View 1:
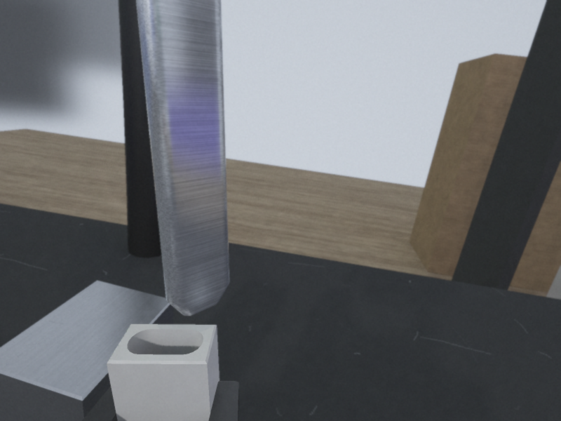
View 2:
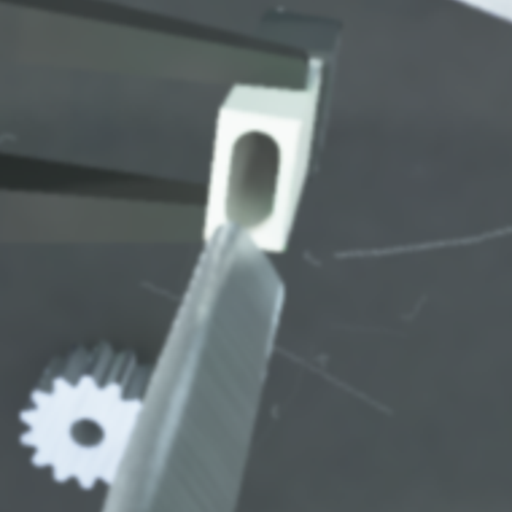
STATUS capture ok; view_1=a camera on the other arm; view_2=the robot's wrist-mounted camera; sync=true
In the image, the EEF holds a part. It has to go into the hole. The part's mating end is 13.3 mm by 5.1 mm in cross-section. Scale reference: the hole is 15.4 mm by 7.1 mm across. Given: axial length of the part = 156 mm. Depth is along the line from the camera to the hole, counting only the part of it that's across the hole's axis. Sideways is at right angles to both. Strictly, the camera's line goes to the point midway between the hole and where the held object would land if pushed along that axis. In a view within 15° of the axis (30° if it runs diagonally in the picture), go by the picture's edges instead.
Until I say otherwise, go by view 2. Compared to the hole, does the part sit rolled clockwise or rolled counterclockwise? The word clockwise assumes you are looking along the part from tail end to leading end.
counterclockwise
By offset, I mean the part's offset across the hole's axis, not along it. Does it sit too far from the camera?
Yes.
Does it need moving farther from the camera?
No.
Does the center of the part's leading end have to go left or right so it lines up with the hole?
left
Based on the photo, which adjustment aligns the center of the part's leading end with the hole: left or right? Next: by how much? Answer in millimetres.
left, 3.2 mm
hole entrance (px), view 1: (165, 341)
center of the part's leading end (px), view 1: (200, 306)
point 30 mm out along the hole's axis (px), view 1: (150, 205)
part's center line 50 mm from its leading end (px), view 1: (183, 37)
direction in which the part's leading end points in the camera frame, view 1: [-0.02, 0.95, 0.31]
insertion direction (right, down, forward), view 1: [-0.02, 0.95, 0.32]
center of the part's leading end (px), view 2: (250, 253)
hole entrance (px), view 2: (252, 182)
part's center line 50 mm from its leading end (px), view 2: (187, 458)
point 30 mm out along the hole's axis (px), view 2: (217, 268)
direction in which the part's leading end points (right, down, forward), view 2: [-0.04, -0.27, 0.96]
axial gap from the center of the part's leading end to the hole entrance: 7.5 mm
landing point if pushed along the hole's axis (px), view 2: (258, 232)
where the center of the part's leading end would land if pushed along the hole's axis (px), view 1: (202, 335)
